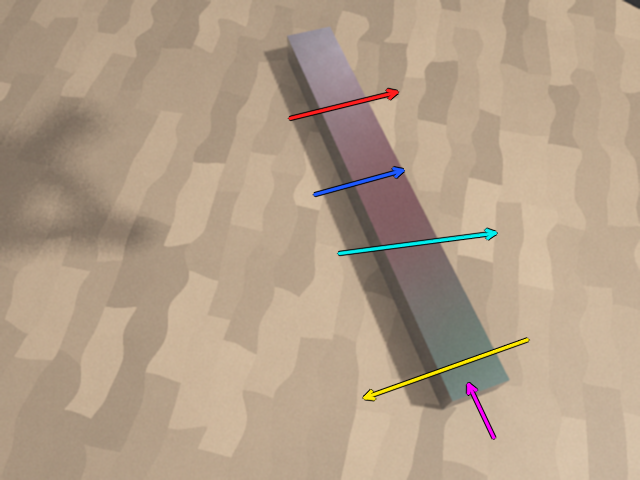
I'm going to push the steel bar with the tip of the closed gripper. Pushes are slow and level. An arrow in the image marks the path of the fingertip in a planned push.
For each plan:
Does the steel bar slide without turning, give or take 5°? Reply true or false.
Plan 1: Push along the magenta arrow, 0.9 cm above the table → true
